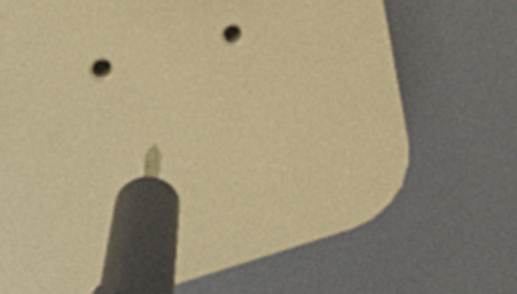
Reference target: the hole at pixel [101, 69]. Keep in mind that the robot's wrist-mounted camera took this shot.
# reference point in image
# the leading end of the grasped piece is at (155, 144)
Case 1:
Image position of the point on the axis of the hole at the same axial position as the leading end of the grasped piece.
(108, 118)
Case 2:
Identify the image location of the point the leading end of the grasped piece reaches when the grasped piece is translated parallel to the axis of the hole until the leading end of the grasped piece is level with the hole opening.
(142, 92)
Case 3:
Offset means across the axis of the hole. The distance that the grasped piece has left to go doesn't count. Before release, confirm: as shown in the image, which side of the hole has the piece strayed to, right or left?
Right
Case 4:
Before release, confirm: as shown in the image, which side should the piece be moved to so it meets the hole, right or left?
Left
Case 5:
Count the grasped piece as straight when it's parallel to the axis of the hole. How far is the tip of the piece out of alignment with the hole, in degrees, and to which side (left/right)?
10 degrees, right
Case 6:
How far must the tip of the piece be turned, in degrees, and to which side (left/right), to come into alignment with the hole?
10 degrees, left
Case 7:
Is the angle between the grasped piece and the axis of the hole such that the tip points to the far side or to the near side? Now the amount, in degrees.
5 degrees to the near side
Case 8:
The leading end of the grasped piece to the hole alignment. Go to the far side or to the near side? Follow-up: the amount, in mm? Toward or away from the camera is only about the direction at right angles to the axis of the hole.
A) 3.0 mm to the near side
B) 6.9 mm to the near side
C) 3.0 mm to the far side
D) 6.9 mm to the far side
B
